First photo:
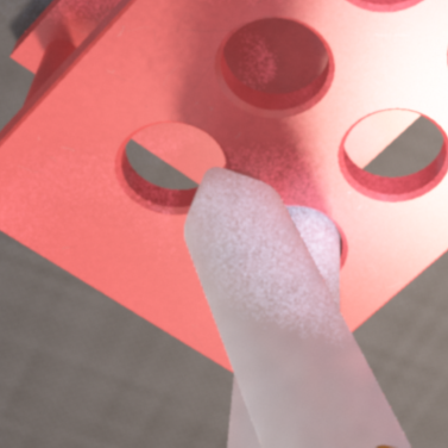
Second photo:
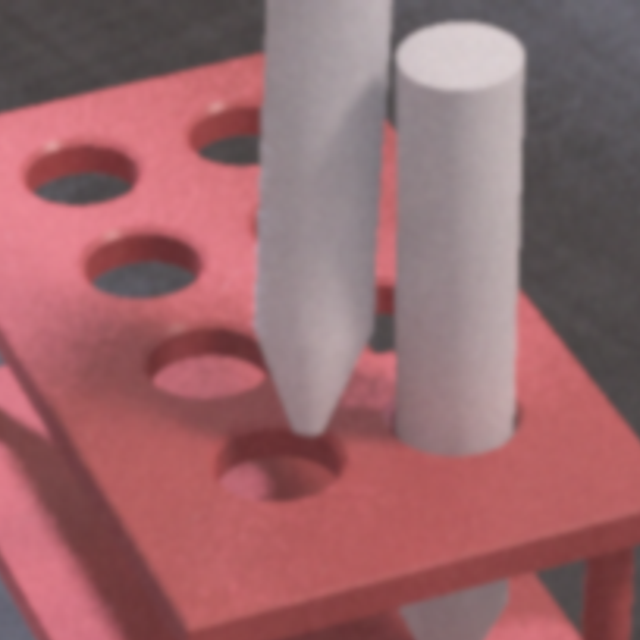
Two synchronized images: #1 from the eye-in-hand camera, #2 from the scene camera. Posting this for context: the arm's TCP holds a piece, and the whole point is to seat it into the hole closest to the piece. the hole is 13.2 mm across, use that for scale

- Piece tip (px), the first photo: [214, 177]
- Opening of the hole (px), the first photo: [173, 169]
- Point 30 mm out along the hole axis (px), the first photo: [140, 340]
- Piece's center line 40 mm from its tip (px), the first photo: [305, 380]
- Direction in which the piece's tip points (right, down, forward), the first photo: [-0.35, -0.38, 0.86]
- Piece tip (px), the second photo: [307, 429]
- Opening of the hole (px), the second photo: [277, 459]
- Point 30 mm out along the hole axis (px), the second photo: [273, 213]
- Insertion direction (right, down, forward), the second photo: [0.05, 0.73, 0.68]
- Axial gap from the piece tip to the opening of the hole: 0.6 mm
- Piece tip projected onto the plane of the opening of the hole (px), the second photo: [307, 434]
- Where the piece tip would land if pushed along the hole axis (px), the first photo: [215, 174]
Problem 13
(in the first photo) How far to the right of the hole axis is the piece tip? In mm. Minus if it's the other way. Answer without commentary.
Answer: +5.3
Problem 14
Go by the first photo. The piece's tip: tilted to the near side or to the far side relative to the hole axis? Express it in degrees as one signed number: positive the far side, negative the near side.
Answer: +8
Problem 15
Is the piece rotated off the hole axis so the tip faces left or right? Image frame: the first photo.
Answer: Left
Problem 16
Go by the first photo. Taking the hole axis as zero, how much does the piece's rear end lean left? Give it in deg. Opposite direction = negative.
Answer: -16
